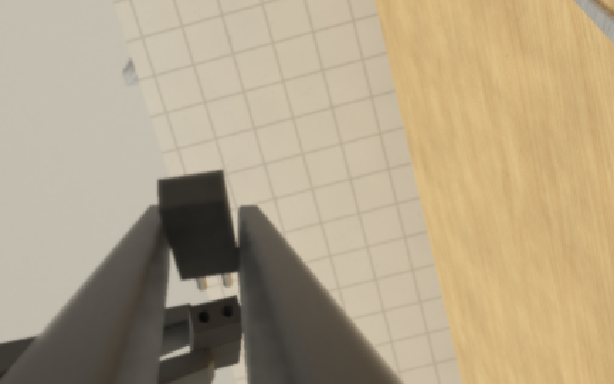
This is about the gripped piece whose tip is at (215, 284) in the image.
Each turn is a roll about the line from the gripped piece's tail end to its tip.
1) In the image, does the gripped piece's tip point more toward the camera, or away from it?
away
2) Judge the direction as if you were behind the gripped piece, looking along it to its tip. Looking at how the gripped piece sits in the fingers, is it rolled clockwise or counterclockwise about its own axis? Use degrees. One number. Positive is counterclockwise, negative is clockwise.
5
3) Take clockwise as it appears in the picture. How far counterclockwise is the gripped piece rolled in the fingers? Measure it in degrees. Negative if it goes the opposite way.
5
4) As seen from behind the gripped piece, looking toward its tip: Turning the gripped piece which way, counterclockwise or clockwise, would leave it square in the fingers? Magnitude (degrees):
clockwise, 5 degrees
